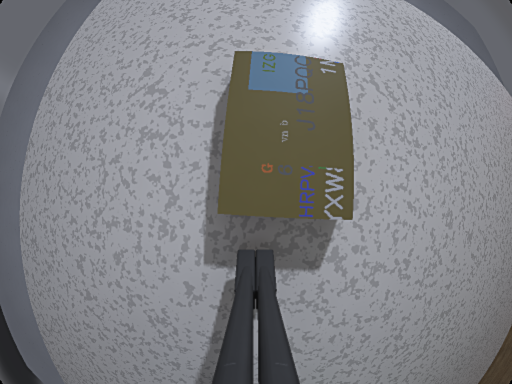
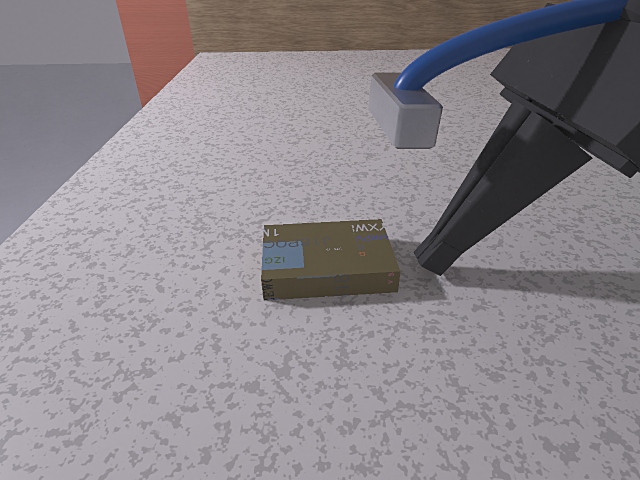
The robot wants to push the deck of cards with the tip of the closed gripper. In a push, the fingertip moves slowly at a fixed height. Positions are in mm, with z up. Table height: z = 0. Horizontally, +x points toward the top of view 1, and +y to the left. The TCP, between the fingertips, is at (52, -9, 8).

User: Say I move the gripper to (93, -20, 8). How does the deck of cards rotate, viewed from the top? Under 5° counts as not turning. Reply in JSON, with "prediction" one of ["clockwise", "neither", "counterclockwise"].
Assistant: {"prediction": "neither"}

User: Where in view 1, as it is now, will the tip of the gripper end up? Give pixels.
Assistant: (276, 182)
